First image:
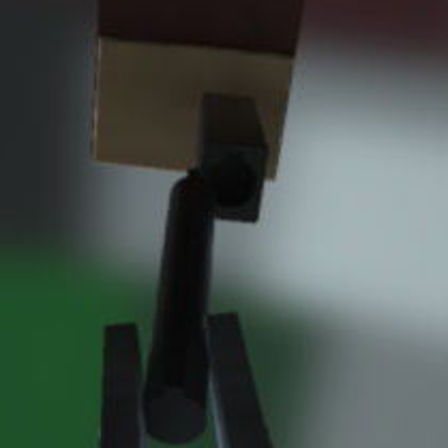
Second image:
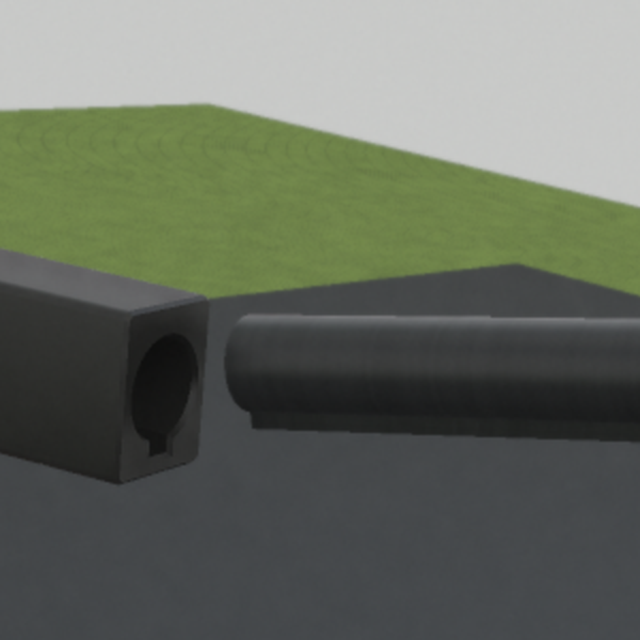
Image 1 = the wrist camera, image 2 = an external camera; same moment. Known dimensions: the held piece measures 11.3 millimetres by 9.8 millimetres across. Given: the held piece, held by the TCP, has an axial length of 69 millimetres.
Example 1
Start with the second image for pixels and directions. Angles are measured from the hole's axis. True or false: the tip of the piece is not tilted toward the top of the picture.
True
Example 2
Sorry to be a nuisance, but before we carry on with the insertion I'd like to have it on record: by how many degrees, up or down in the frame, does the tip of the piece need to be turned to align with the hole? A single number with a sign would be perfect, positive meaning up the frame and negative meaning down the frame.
+10.3°
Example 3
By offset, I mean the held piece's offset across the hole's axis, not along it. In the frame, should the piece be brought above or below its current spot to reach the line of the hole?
Below
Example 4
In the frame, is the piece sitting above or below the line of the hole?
Above
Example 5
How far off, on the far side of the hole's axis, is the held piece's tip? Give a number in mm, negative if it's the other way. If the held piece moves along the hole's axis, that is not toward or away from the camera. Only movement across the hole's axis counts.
+7.0
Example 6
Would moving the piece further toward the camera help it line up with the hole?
Yes
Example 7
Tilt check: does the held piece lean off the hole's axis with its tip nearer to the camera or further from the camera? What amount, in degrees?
2.4° further
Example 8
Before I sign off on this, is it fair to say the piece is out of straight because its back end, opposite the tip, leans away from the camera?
No
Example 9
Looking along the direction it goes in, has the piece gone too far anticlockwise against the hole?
Yes
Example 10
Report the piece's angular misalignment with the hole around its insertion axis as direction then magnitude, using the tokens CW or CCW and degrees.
CCW 3.9
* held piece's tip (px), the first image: (192, 196)
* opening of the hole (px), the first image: (231, 183)
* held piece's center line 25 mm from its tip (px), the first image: (187, 259)
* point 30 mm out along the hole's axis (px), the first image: (236, 229)
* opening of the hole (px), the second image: (165, 389)
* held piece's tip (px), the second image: (251, 363)
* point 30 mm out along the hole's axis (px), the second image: (429, 455)
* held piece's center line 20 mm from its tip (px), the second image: (425, 367)
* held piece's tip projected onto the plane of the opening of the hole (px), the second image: (213, 354)
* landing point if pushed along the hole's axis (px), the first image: (192, 190)
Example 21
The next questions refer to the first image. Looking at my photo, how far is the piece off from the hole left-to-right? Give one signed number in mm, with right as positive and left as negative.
-8.3 mm
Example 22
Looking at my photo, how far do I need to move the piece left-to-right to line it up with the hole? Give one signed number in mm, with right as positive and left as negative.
+8.3 mm
